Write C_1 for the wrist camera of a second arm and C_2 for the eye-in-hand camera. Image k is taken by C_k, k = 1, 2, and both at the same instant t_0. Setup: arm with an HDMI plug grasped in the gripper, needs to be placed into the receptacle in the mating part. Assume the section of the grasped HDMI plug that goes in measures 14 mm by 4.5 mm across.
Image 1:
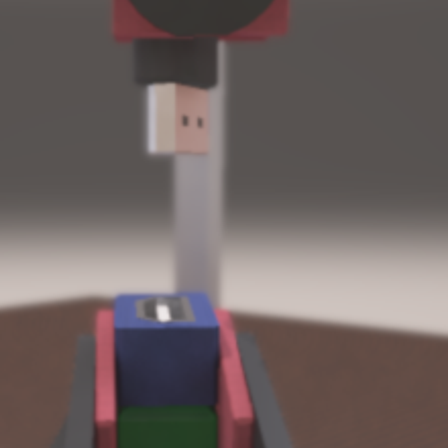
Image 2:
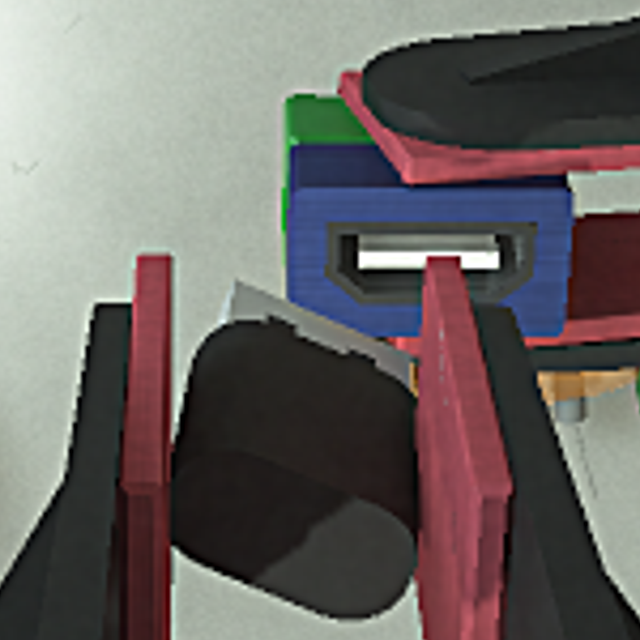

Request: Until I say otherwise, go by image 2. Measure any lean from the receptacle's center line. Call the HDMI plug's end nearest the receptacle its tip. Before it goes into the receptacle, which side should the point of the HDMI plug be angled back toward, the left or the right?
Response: It should be angled back toward the left.
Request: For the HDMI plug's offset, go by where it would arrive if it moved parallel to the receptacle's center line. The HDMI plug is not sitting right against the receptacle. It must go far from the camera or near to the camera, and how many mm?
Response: Far from the camera, by 4.0 mm.
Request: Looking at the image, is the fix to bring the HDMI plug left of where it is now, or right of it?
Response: The fix is to bring it right.
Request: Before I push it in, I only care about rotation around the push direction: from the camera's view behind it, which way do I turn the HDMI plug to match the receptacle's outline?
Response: Counterclockwise
